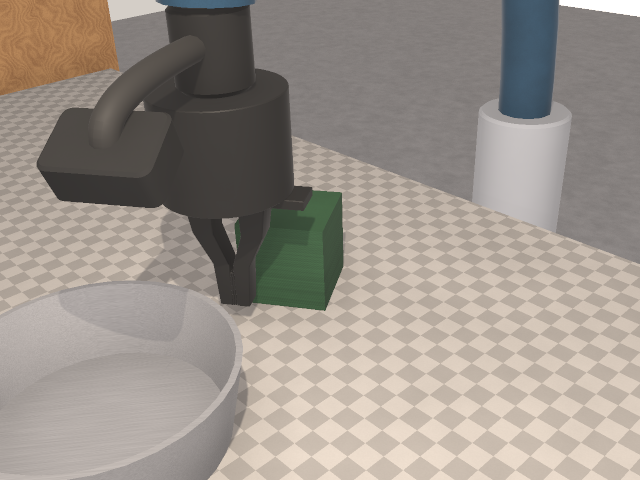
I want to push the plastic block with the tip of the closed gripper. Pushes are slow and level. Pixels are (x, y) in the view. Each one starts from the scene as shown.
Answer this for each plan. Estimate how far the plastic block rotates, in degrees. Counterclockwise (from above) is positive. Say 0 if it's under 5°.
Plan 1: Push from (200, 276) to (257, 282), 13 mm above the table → 26
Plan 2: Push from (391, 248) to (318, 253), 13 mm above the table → 32
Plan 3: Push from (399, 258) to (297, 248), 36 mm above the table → -20
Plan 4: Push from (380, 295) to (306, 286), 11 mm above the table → -28
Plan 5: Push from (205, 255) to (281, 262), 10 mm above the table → -9
